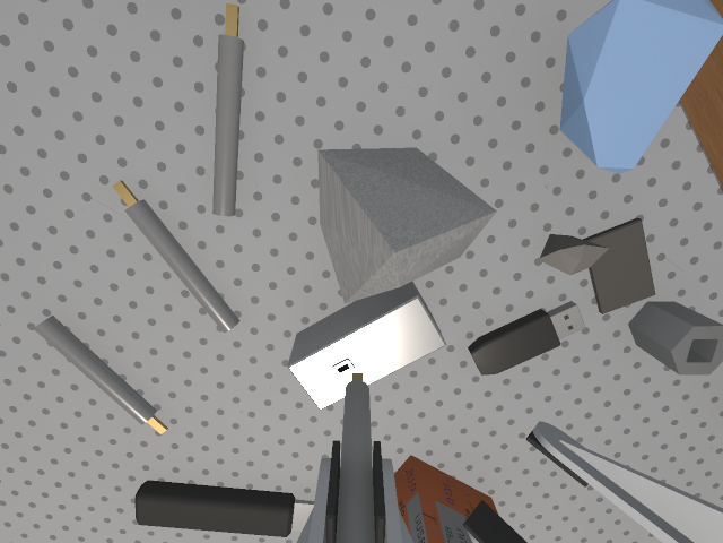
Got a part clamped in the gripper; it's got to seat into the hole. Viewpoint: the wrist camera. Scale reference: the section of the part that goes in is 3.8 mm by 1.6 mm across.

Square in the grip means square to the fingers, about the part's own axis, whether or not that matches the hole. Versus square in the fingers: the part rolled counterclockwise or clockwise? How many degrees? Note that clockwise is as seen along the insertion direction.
Unclear from this view: probably between 23 deg clockwise and 6 deg counterclockwise. I'd look again from closer, or from another side.
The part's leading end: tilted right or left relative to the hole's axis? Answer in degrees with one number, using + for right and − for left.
+1
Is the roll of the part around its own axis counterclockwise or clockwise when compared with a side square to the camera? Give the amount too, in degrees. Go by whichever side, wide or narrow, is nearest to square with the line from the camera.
Can't tell exactly from this view: probably between 11 deg clockwise and 19 deg counterclockwise. I'd look again from closer, or from another side.
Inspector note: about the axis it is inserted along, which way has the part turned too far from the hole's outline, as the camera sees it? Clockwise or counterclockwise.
clockwise
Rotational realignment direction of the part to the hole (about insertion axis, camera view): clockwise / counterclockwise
counterclockwise
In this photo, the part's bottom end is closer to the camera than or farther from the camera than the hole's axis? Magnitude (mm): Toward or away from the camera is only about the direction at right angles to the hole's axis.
0 mm
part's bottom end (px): (357, 374)
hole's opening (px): (343, 368)
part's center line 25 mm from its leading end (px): (356, 422)
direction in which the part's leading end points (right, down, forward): [0.01, -0.30, 0.95]
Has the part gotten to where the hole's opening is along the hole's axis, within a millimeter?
no
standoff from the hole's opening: 5 mm
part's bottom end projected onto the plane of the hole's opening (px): (357, 367)
